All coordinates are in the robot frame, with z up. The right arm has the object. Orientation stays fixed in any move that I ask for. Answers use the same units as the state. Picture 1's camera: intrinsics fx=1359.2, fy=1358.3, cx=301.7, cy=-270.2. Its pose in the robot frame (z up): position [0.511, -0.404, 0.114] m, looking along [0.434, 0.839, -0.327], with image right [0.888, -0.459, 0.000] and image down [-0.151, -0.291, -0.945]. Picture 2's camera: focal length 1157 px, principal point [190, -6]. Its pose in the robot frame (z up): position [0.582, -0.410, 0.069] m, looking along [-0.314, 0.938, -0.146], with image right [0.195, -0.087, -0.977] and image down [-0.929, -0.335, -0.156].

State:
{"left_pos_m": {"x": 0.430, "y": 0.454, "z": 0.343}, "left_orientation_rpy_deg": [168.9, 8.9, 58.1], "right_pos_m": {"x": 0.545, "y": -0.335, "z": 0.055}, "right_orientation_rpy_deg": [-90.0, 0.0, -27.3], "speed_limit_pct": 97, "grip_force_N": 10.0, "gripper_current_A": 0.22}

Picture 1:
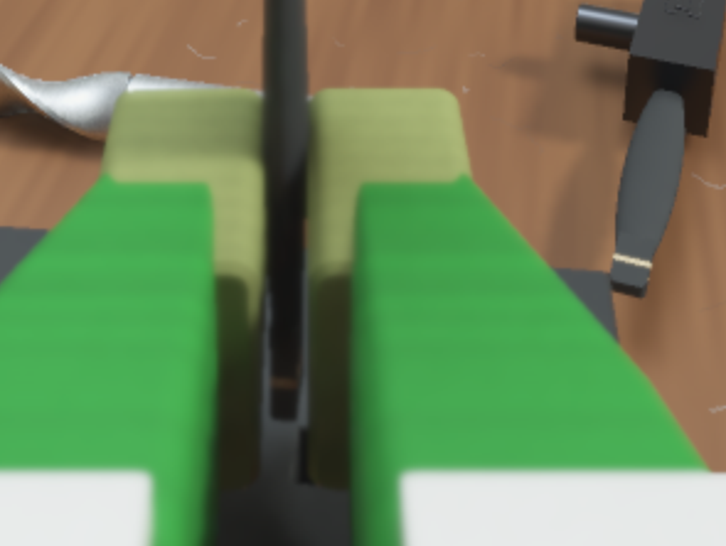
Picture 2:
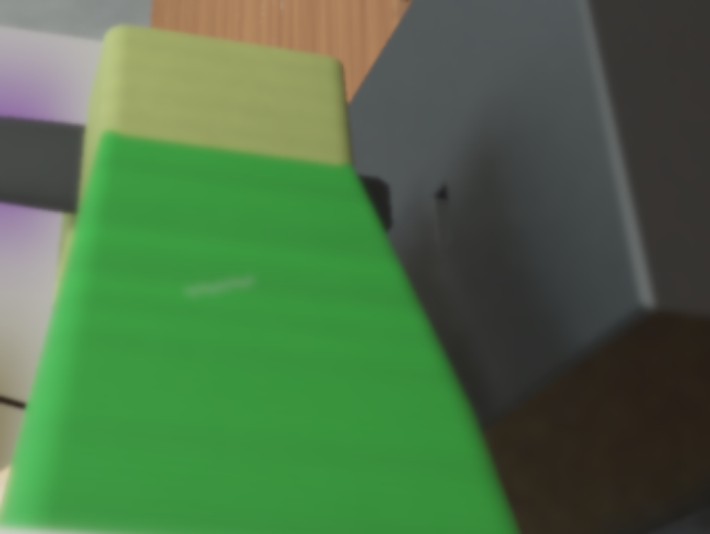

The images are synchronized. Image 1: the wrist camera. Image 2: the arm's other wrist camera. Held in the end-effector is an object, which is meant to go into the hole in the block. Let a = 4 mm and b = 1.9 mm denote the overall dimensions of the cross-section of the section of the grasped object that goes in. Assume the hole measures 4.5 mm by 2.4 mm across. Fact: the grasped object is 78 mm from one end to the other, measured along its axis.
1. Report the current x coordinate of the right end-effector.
0.545
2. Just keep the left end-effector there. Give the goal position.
{"x": 0.430, "y": 0.454, "z": 0.343}
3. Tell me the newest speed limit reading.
97%
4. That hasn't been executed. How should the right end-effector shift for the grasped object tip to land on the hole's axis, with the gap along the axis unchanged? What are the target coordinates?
{"x": 0.546, "y": -0.337, "z": 0.055}
